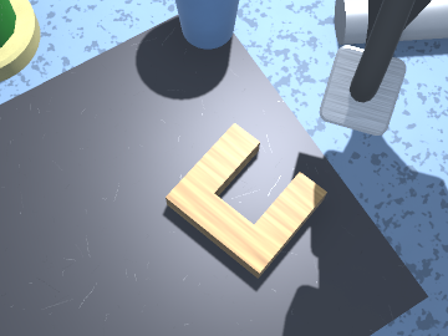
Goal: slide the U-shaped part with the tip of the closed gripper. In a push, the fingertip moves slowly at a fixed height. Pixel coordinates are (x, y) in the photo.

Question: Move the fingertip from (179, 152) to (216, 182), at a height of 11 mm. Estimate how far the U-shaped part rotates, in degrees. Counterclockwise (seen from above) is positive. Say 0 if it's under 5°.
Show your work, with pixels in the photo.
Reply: In the photo, it goes mostly right.
The center of mass is at (241, 203).
The push's line passes through the center of mass.
Pushing right, through the center of mass, slides it with almost no turn.
Answer: 0
